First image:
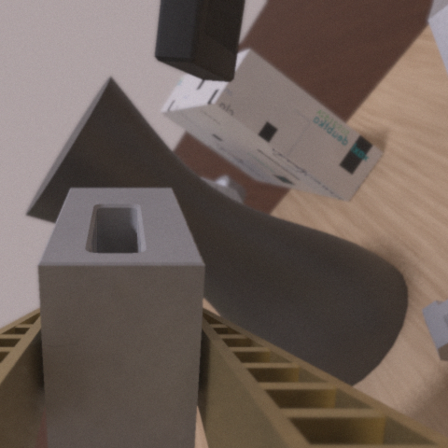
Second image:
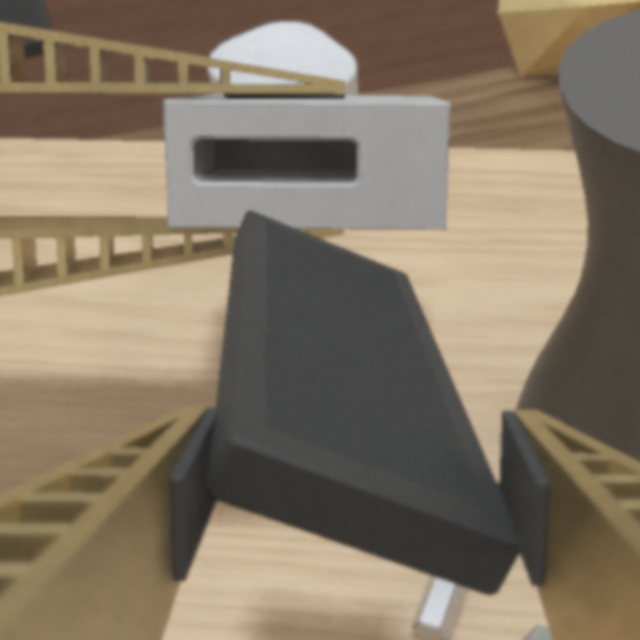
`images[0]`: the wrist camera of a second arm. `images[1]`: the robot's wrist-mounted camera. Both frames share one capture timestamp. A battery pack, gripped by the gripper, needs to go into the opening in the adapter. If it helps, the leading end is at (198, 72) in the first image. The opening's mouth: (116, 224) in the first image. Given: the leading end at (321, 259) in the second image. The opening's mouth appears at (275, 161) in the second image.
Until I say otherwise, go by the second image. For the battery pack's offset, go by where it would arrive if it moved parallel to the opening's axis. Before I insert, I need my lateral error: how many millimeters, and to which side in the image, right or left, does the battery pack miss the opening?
10.2 mm, right
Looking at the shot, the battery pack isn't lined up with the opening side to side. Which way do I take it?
Left
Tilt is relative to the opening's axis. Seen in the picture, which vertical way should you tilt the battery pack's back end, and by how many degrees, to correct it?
Up, 6°
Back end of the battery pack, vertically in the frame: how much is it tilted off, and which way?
6°, down
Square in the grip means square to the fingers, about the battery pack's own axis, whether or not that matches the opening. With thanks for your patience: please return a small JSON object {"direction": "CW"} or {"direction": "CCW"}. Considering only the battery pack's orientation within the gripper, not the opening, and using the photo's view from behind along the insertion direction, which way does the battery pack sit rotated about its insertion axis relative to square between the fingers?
{"direction": "CW"}
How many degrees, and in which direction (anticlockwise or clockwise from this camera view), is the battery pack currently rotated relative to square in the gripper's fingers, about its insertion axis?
23°, clockwise
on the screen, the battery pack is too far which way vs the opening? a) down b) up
a
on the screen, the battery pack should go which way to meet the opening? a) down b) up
b
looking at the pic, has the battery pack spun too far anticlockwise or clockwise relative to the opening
clockwise
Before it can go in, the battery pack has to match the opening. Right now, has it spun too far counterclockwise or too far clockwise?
clockwise
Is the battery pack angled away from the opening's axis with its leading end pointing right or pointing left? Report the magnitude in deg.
left, 5 degrees
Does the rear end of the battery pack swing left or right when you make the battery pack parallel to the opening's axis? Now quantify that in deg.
left, 5 degrees
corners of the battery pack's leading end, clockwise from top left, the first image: (156, 60), (191, 62), (230, 82), (203, 80)
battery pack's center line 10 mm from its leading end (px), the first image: (205, 14)
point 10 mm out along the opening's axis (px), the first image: (116, 170)
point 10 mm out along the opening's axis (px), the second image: (271, 165)
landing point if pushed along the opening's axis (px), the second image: (326, 238)
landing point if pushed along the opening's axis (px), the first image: (191, 211)
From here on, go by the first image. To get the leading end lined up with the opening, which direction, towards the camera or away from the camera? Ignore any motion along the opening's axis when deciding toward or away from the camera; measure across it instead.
towards
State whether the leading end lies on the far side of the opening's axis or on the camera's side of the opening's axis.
far side
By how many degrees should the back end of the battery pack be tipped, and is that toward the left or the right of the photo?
6°, toward the left.
